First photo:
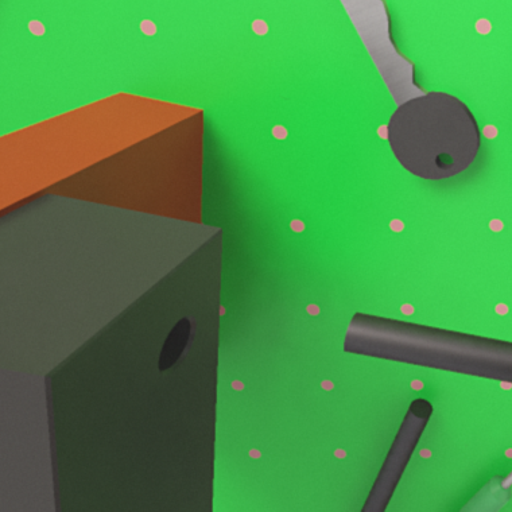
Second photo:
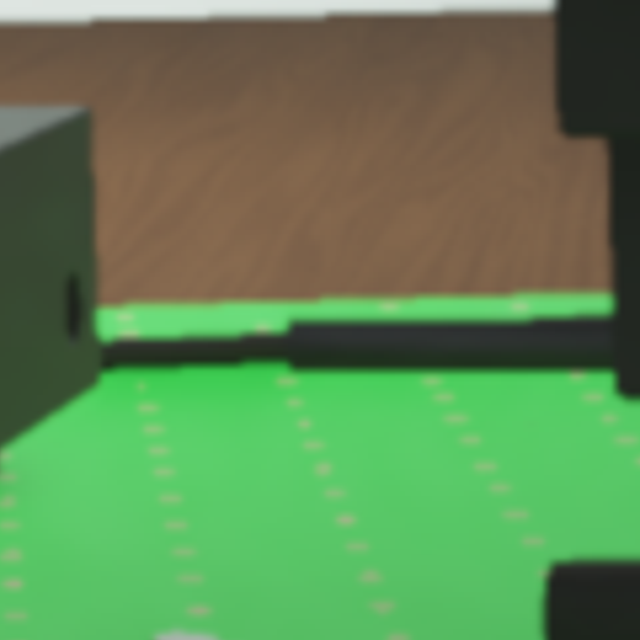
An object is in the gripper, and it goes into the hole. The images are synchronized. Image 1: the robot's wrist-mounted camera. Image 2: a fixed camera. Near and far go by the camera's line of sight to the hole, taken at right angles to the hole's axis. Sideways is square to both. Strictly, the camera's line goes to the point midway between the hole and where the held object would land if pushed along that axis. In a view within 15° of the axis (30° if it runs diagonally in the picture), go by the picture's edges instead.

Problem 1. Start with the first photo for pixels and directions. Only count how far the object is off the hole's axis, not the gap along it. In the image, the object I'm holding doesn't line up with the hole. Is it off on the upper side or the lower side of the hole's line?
upper
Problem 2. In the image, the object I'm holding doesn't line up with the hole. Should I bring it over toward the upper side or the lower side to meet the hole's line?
lower
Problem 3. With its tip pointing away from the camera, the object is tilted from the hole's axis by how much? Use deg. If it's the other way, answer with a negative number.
0
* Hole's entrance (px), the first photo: [178, 344]
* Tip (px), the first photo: [351, 331]
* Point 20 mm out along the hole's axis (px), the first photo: [312, 369]
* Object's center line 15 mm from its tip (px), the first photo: [445, 349]
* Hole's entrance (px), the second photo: [73, 307]
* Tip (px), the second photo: [289, 345]
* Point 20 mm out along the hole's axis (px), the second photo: [249, 307]
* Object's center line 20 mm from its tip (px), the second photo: [469, 345]
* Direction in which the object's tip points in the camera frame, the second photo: [-0.94, 0.02, 0.35]
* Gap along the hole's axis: 24 mm
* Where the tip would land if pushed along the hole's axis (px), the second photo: [82, 344]
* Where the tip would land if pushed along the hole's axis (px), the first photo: [198, 302]
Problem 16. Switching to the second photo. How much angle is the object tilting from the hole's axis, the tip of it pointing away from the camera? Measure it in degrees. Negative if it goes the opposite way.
0
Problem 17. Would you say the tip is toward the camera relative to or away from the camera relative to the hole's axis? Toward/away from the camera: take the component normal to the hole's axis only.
Away
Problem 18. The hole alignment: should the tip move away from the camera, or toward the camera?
Toward
